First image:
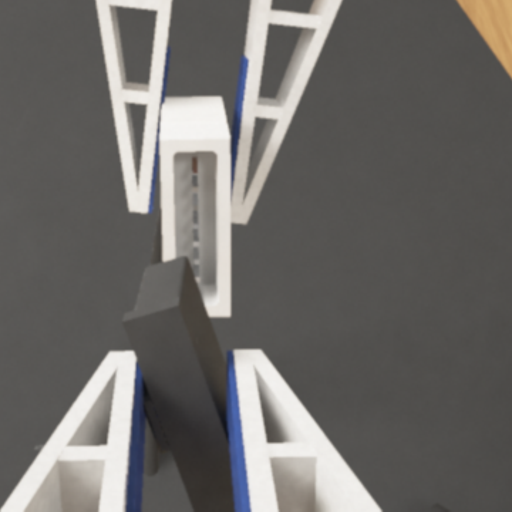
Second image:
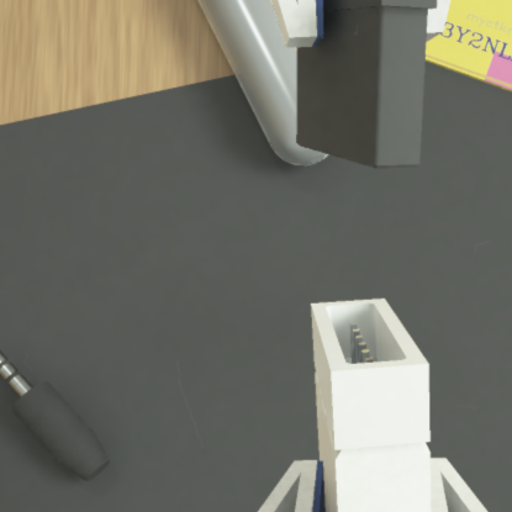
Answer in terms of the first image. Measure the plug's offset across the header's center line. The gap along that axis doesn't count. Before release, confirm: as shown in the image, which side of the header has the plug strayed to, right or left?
Left
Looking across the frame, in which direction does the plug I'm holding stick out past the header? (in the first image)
To the left.
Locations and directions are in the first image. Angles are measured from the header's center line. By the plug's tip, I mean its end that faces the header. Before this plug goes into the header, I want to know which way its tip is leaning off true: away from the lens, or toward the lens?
Away from the lens
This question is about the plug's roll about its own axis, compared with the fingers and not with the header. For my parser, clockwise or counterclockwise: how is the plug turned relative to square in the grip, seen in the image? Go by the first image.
counterclockwise
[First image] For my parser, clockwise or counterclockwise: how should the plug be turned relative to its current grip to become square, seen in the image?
clockwise
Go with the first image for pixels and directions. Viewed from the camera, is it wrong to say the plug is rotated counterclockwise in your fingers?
No
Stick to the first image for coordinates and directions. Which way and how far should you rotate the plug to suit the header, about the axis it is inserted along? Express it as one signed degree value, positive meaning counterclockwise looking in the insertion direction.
-18°
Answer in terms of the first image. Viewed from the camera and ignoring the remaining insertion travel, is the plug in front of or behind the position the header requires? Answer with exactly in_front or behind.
behind
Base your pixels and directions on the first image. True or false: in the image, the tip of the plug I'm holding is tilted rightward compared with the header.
True
